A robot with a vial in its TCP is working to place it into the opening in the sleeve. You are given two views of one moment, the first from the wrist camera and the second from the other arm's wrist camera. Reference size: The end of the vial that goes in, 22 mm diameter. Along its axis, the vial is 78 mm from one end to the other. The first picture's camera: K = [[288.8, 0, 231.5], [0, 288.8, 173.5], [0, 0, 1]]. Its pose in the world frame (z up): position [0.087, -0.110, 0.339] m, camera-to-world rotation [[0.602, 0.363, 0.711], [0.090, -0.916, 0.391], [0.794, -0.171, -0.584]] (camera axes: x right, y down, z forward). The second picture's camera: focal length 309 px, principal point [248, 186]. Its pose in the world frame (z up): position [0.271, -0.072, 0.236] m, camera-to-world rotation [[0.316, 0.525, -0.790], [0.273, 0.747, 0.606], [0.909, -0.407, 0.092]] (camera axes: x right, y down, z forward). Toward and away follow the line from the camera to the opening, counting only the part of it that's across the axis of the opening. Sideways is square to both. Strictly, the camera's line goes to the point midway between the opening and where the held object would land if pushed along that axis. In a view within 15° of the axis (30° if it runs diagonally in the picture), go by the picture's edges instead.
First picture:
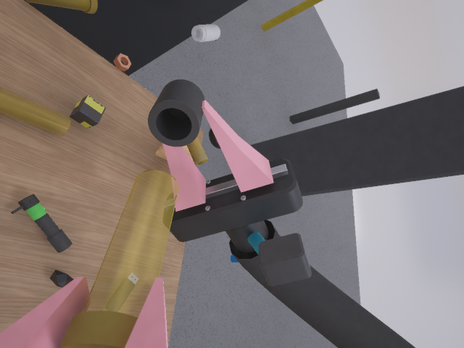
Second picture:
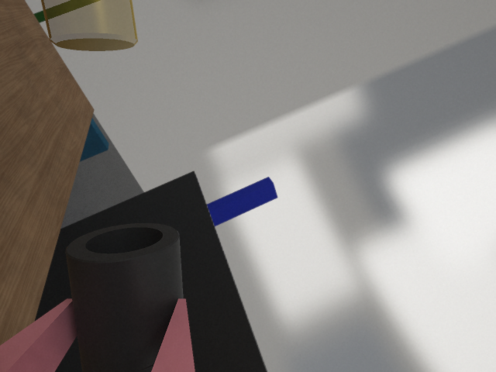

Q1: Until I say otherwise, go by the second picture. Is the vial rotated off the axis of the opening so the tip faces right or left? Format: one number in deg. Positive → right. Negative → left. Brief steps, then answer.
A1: Tip at [96, 45]
10 mm back along its center line: [89, 4]
If it were straight, that would be at [92, 5]
The difference has a component of 3.1 px left
At about 4.18 px/mm, that's 3.1 / 4.18 = 0.7 mm
Its tail end leans asin(0.7 / 10) = 4° that way, so its tip points right
Answer: 4
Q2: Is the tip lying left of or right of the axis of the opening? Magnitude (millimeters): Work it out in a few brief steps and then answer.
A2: Tip at [96, 45], opening at [125, 238]
Gap along the axis ≈ 58.3 mm
Pushed straight in, it lands at [117, 244]
Its miss has a component of 8.5 px left
Scale that way ≈ 3.4 px/mm
Offset = 8.5 / 3.4 = 2.5 mm
Answer: left, 2.5 mm
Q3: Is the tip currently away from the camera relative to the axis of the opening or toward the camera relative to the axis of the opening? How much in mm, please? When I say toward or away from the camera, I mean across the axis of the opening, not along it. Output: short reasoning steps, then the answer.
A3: The second picture: tip at [96, 45], opening at [125, 238]
The first picture: tip at [157, 184], opening at [173, 124]
Let g be the gap along the axis, d the offset away from the second picture's camera, and s the offset to the right in the second picture
s ≈ -2.5 mm
In the second picture it looks 53.7 mm out along the axis: 0.95 g + 0.33 d = 53.7
In the first picture it looks 3.0 mm across the axis (right is positive): -0.94 d + 0.35 s = 3.0
Solving: g = 58.0 mm, d = -4.1 mm
Answer: toward, 4.1 mm
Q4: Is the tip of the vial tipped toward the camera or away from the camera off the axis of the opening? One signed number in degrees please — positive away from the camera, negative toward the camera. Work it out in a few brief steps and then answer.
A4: If it were straight, the vial would be seen about 103° from end-on
It's seen about 99° from end-on
Its tail end leans 103 - 99 = 4° toward the camera, so its tip points away from the camera
Answer: 4
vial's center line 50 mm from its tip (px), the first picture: [129, 275]
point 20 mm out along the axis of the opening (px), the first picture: [168, 139]
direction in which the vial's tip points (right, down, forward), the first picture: [0.02, -0.66, 0.75]
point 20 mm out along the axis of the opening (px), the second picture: [119, 178]
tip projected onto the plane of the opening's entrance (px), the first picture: [176, 131]
